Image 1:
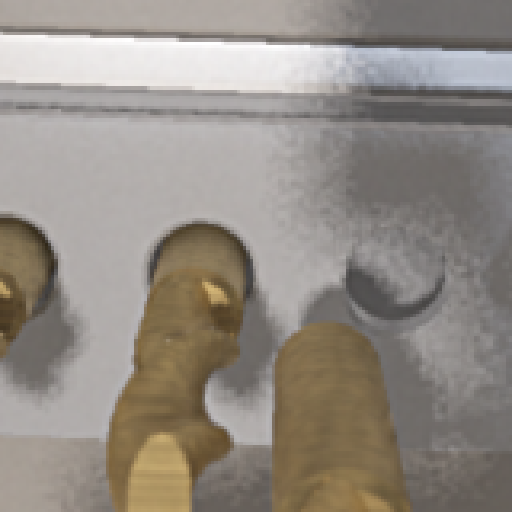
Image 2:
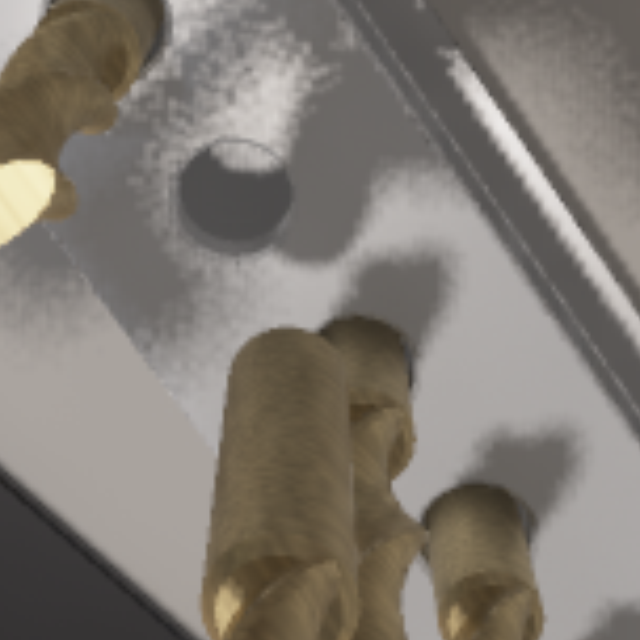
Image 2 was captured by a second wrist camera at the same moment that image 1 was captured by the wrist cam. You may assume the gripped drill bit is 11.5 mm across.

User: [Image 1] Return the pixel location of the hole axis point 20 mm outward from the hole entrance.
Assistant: (410, 325)
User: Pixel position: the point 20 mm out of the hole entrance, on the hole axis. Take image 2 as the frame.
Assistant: (225, 254)
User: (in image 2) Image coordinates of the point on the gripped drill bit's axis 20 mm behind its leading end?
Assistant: (284, 466)
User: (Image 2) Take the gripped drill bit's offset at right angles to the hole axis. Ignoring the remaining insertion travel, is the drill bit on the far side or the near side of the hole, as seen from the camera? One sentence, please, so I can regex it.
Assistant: It is on the far side.
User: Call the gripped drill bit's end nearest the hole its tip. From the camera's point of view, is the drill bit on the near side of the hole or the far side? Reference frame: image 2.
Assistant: The far side.
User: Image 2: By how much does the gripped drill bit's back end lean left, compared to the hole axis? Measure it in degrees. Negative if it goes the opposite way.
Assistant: 0
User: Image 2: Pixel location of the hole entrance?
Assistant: (233, 201)
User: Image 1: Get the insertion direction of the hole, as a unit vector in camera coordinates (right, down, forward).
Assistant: [-0.01, -0.13, 0.99]
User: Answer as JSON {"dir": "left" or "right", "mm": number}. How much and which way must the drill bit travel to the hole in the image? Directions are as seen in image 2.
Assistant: {"dir": "left", "mm": 7.3}
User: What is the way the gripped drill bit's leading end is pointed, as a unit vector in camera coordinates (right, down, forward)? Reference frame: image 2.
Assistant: [0.06, -0.25, 0.97]
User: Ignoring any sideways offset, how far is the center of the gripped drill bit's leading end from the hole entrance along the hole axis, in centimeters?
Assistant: 3.49 cm
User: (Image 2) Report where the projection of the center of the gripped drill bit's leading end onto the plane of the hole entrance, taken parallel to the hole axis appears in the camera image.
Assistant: (292, 266)
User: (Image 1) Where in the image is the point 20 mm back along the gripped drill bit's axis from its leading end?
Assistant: (333, 434)
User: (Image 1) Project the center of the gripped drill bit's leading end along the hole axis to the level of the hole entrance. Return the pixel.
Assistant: (318, 288)
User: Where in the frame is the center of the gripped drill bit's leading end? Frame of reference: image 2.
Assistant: (288, 379)
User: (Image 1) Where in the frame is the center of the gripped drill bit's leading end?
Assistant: (327, 371)
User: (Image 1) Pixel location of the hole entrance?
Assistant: (397, 282)
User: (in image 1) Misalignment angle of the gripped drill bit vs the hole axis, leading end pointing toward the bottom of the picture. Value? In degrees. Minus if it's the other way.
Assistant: 0
